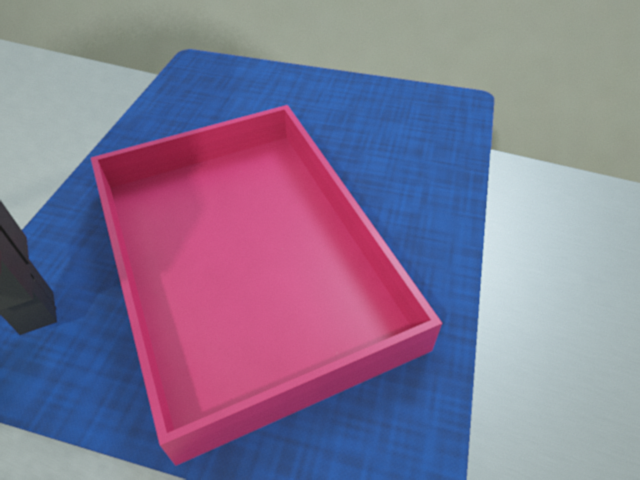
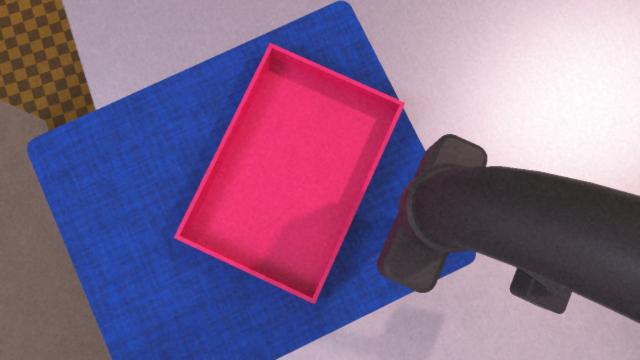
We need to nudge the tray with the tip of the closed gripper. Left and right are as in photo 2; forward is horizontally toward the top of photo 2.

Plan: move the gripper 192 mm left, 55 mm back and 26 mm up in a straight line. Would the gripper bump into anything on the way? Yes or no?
Yes
